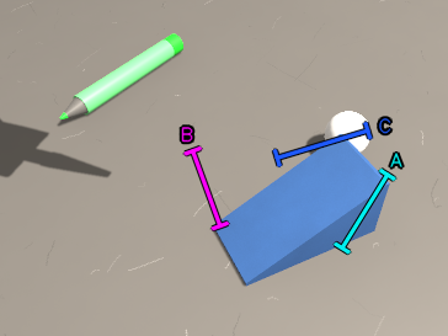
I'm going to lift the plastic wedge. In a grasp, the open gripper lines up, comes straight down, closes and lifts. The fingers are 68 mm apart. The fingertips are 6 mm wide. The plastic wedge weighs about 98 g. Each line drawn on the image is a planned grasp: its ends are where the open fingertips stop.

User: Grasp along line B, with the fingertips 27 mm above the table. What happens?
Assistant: The fingers miss it, and close on air.
